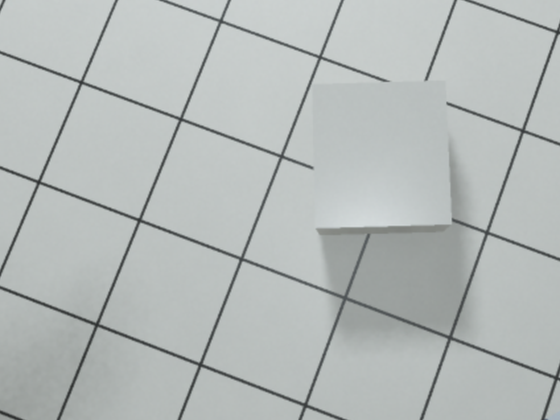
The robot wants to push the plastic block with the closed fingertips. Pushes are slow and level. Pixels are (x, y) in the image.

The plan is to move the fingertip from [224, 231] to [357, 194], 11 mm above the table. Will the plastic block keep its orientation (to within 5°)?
No

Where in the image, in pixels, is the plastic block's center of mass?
[380, 161]

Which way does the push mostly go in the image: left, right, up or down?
right
